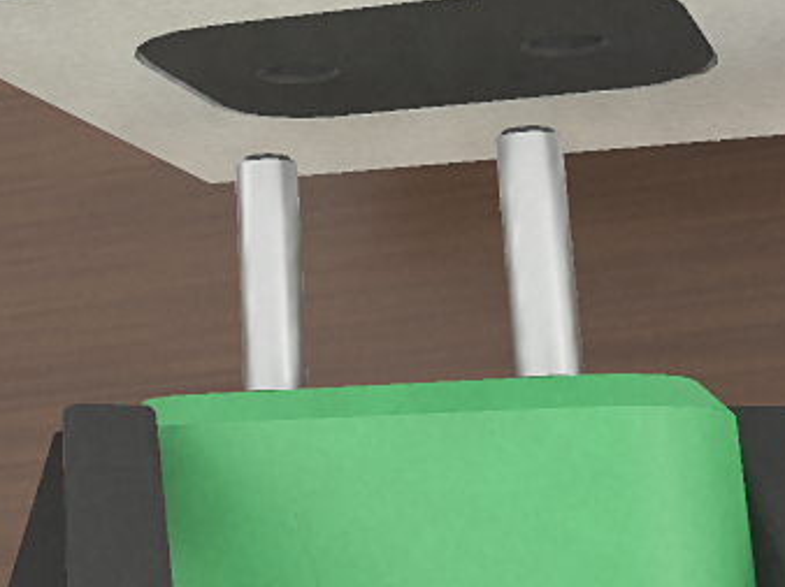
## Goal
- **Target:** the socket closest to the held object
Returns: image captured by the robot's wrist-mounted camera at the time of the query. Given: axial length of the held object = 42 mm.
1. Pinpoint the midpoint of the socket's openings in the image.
(427, 60)
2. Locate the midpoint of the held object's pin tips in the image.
(392, 145)
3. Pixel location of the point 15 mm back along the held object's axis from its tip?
(407, 369)
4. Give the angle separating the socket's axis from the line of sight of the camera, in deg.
76
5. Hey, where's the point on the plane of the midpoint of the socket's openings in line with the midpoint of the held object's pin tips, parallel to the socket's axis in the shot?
(387, 63)
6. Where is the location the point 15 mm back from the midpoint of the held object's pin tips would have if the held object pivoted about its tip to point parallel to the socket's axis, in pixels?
(407, 369)
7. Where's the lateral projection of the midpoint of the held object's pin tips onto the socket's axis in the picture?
(433, 141)
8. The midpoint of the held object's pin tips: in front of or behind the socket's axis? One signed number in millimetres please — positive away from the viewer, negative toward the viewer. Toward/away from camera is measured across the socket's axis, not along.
0.6
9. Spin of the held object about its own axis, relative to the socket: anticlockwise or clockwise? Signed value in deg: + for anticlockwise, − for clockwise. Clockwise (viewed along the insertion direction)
4
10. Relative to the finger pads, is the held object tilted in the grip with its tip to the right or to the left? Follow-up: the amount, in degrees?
0°
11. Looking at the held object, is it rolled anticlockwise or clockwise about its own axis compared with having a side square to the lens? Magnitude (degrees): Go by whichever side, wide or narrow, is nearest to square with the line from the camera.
19° anticlockwise
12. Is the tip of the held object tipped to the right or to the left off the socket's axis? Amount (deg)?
0°
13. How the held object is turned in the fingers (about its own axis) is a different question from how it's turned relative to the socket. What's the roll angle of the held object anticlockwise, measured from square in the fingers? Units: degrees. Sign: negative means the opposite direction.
29
